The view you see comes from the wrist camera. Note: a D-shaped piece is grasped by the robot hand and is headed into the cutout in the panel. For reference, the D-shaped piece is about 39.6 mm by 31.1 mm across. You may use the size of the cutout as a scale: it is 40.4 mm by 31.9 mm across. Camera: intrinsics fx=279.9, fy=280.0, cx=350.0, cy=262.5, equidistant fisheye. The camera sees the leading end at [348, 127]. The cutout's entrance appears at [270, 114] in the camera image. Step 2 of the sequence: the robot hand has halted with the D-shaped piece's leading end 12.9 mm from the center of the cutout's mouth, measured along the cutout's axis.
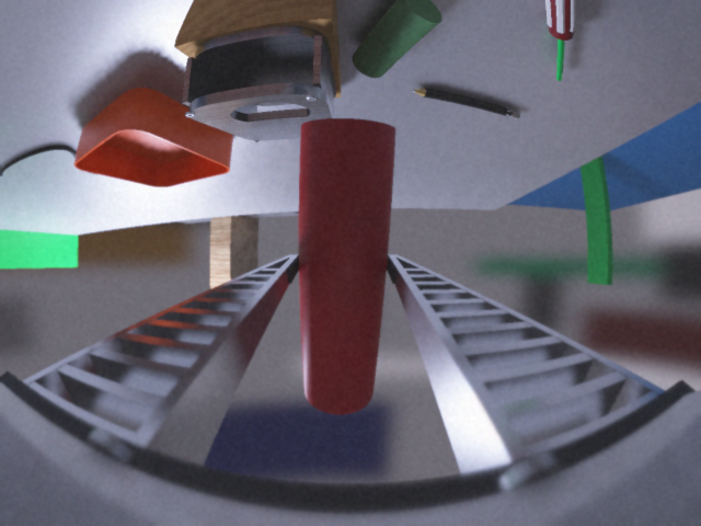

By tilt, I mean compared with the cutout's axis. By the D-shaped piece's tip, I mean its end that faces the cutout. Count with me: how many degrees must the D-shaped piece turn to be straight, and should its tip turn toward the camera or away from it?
3 degrees, away from the camera.
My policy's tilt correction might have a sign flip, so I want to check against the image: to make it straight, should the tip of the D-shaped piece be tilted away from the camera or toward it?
The tip should be tilted away from the camera.
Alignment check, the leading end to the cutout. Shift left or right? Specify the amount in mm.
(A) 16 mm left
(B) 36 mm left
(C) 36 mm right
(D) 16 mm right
B
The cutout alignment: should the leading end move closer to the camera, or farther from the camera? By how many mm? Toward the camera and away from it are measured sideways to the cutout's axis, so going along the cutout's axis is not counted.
24 mm farther
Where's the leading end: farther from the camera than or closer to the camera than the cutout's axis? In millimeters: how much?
24 mm closer
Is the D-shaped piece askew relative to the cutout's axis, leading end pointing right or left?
right
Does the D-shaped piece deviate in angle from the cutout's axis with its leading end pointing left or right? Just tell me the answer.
right
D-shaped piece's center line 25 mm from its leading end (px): [345, 185]
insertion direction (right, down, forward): [0.00, -0.96, -0.27]
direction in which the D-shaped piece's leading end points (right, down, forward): [0.04, -0.95, -0.31]
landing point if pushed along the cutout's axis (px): [348, 99]
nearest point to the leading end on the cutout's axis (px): [270, 138]
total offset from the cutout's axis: 43 mm
